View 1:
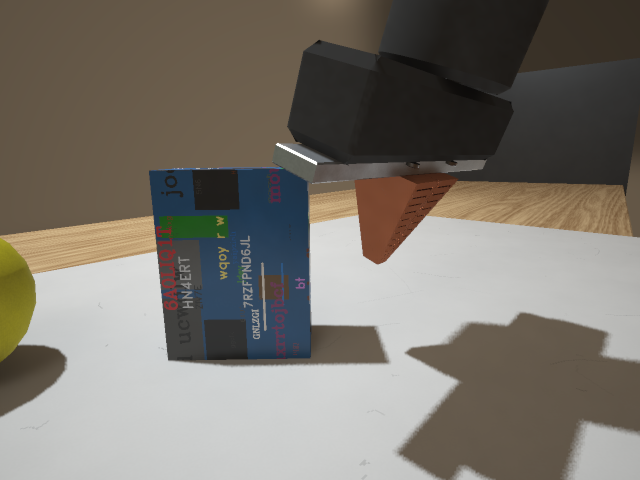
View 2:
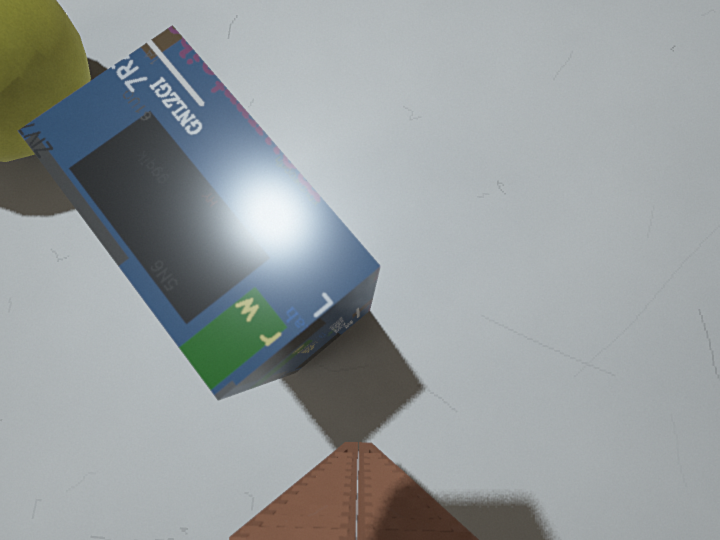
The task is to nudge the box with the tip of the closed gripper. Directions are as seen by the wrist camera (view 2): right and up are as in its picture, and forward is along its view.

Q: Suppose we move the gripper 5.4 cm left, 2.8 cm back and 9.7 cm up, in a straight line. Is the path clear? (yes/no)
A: no

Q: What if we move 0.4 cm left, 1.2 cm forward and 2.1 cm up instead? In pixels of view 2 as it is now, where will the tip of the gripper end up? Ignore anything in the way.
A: (345, 365)
